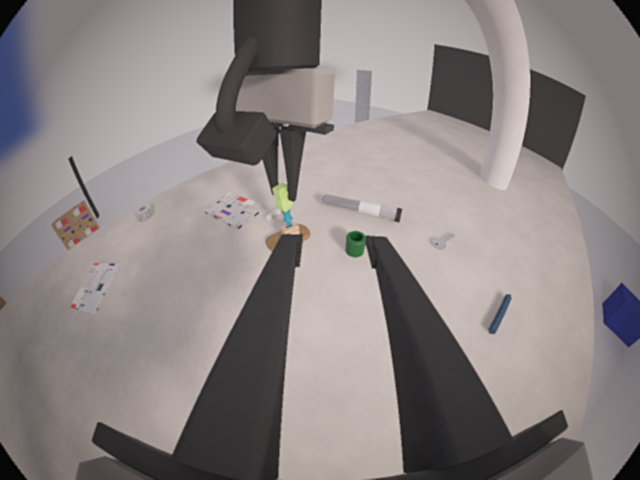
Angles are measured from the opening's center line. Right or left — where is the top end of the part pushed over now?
It is pushed over to the left.
